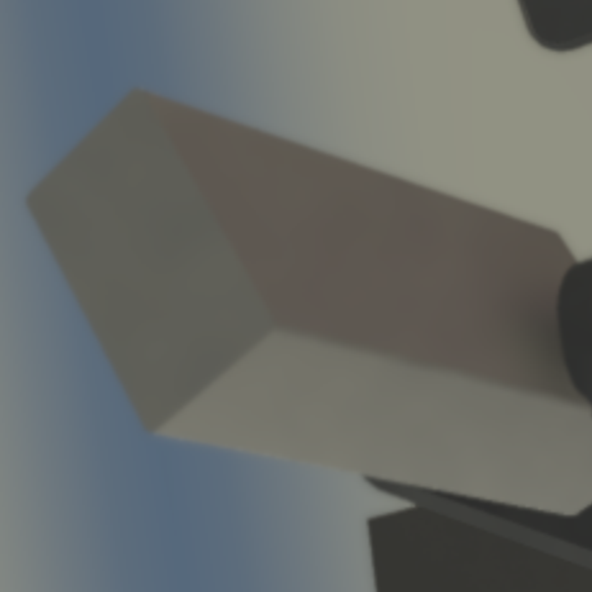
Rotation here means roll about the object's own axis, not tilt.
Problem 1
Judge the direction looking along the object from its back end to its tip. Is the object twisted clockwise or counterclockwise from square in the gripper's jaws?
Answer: clockwise
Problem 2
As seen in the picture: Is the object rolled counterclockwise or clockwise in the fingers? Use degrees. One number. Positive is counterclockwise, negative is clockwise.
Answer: 23
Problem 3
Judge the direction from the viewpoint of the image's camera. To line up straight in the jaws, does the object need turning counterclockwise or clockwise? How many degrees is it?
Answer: clockwise, 23 degrees
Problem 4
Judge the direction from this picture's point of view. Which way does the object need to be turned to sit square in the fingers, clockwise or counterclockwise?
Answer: clockwise
